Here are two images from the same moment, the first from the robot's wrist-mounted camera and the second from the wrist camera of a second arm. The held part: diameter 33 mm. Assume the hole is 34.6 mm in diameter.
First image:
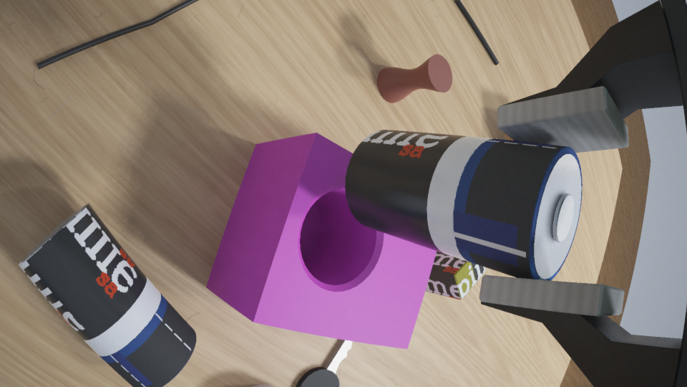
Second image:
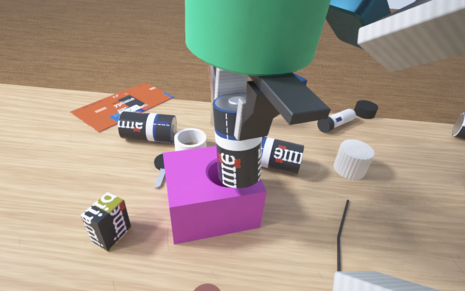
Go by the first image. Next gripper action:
Swing the held part's rear end 8° up in the image, pivoting on its tip. Shift the held part 21.1 mm down in the image and 2.4 mm closer to the camera. Then slide it straight in.
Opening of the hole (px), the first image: (344, 238)
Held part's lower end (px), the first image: (383, 179)
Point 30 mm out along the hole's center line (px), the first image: (406, 249)
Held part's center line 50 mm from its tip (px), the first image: (521, 208)
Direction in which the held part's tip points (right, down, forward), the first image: [-0.61, -0.16, 0.77]
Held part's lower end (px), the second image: (239, 174)
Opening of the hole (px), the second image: (228, 171)
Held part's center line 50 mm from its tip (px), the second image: (237, 116)
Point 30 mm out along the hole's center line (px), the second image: (229, 143)
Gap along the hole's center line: 14.9 mm
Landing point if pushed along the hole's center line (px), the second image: (238, 188)
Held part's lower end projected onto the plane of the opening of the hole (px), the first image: (354, 179)
